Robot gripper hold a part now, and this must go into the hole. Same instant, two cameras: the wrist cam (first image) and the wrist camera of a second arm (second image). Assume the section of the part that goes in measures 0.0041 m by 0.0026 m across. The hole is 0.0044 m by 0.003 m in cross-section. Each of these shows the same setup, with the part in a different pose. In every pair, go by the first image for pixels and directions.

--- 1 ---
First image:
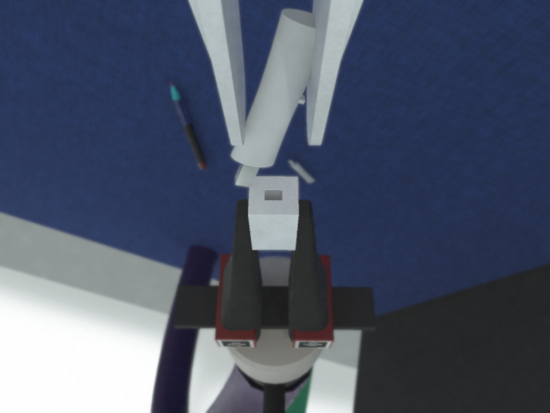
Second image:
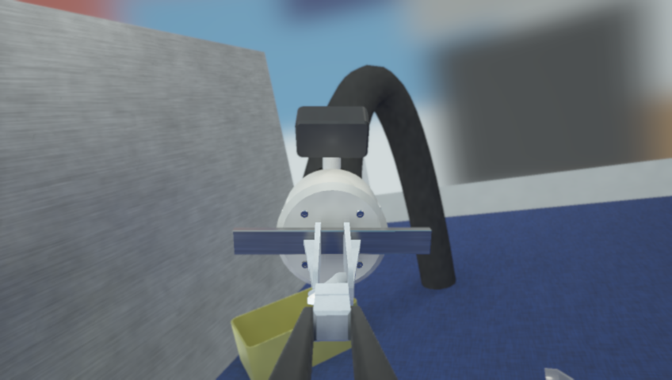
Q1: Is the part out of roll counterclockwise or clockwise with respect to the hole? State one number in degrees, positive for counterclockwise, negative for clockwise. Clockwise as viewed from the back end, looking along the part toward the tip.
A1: +2
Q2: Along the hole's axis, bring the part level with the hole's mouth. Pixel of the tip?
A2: (243, 185)

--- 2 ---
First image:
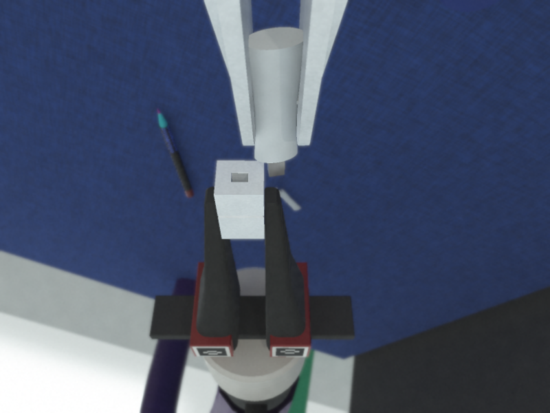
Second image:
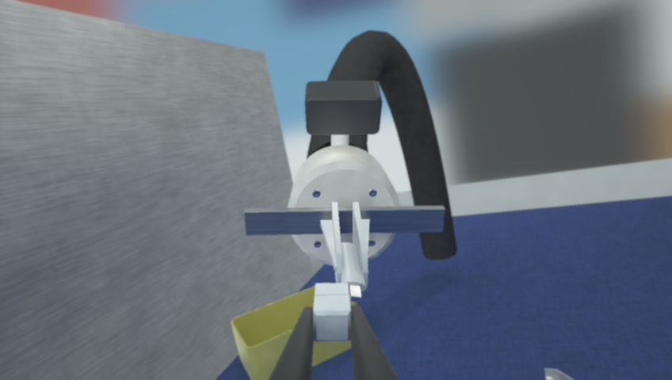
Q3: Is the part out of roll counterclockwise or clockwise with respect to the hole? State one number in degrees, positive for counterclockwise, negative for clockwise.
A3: +9
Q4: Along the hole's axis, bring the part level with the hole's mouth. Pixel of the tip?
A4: (276, 172)

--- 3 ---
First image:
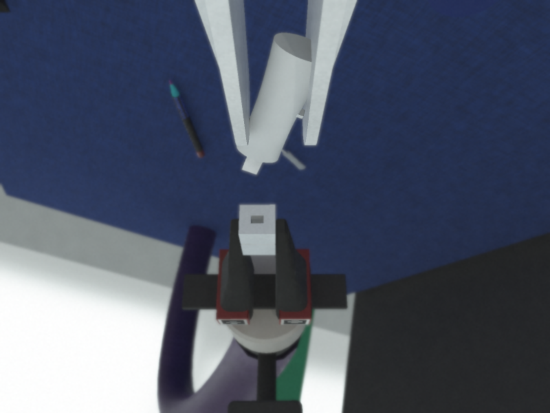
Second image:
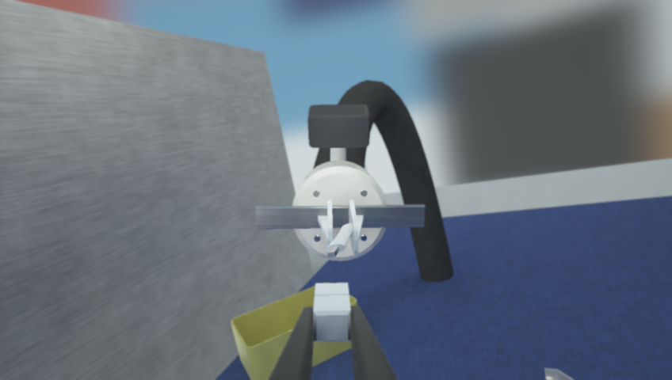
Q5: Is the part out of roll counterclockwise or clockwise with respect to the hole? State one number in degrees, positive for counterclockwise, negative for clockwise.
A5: -13
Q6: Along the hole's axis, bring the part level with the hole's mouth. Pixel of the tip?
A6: (256, 227)

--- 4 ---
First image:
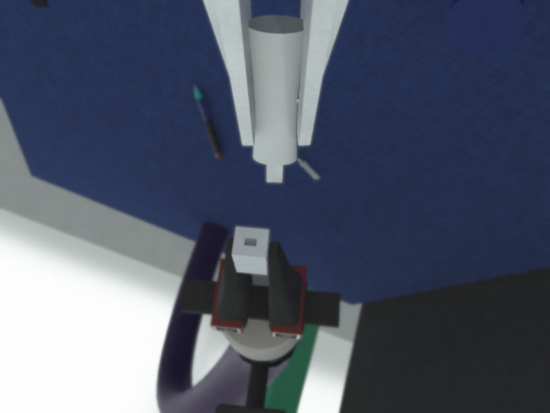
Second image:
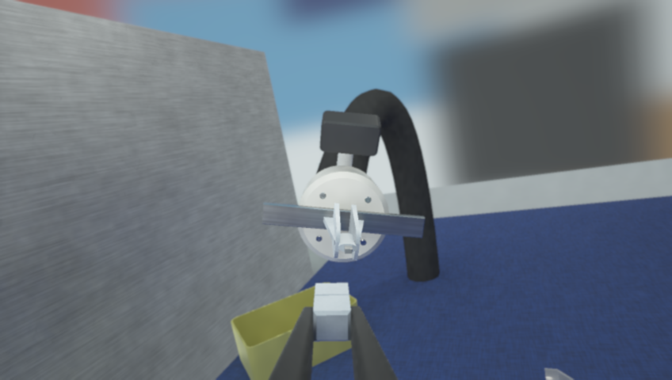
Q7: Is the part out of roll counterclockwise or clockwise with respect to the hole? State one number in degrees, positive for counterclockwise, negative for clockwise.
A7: +4
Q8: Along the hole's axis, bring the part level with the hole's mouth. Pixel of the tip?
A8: (275, 246)

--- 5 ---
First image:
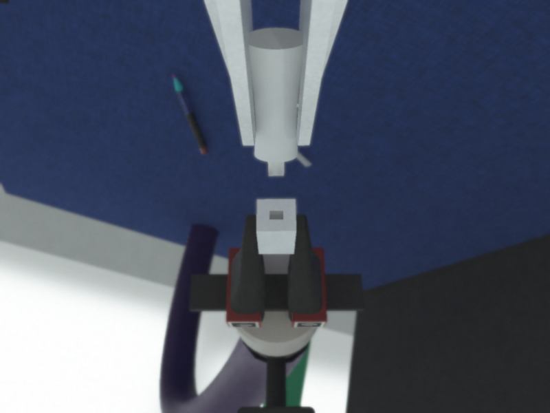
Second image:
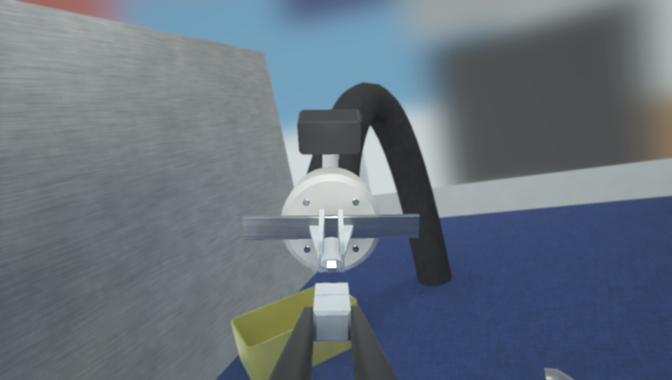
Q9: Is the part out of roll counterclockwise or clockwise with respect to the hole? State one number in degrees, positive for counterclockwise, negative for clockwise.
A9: 0
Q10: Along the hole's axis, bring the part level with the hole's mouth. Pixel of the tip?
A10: (276, 214)
